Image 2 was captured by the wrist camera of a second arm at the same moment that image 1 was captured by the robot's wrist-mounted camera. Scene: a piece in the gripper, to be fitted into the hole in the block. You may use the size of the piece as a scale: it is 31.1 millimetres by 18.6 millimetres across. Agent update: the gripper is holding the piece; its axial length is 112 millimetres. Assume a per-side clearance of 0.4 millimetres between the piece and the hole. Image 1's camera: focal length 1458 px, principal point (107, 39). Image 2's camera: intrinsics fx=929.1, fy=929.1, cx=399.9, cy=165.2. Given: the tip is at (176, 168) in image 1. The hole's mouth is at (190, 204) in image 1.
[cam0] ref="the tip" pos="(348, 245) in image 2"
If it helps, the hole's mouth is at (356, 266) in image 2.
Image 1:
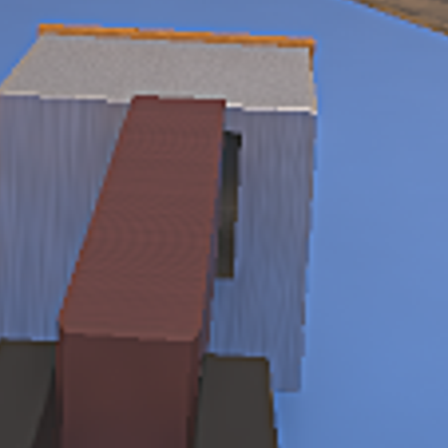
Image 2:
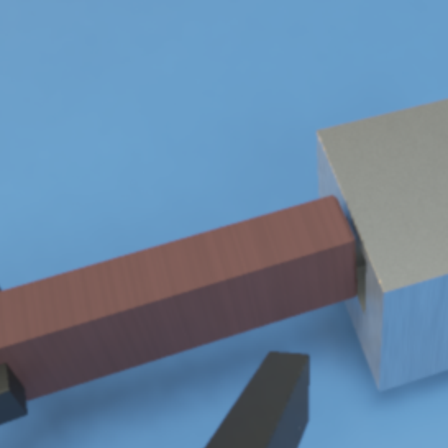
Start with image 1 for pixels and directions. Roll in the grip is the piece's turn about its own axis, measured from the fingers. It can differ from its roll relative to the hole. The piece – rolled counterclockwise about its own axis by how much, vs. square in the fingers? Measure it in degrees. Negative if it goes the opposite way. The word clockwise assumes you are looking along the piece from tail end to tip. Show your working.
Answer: Across its tip, its midline runs from (136, 166) to (216, 171)
Square in the fingers, that would run from (136, 166) to (216, 171)
So it's rolled about 0°
Answer: 0

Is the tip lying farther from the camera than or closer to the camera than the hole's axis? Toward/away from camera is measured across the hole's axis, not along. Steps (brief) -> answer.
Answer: Image 1: tip at (176, 168), hole at (190, 204)
Image 2: tip at (348, 245), hole at (356, 266)
Let g be the gap along the axis, d the offset away from image 1's camera, and s the offset to the right in image 1
s ≈ -4.3 mm
In image 1 it looks -6.6 mm out along the axis: 0.3 g + 0.95 d + 0.02 s = -6.6
In image 2 it looks 0.6 mm out along the axis: 0.98 g + 0.17 d - 0.08 s = 0.6
Solving: g = 1.5 mm, d = -7.3 mm
Answer: Closer

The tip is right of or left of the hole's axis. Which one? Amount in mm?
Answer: Left, 4.3 mm

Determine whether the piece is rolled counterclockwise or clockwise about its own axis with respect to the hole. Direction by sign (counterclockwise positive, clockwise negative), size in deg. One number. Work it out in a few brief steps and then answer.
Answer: Across its tip, its midline runs from (136, 166) to (216, 171)
Matched to the hole, that would run from (136, 166) to (216, 171)
So it's rolled about 0°
Answer: 0
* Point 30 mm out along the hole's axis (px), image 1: (182, 252)
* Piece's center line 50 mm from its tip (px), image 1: (158, 260)
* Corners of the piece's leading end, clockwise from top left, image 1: (139, 99), (219, 103), (212, 237), (134, 232)
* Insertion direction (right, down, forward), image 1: [0.11, -0.19, 0.98]
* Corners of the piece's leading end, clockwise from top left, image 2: (337, 198), (354, 239), (358, 290), (342, 251)
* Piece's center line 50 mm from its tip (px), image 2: (191, 293)
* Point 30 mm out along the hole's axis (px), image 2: (264, 292)
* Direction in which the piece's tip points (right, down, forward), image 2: [0.94, -0.27, 0.22]
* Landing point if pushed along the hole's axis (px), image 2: (352, 244)
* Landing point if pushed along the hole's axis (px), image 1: (176, 166)

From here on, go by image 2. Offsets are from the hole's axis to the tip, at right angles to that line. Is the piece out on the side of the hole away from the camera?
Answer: No
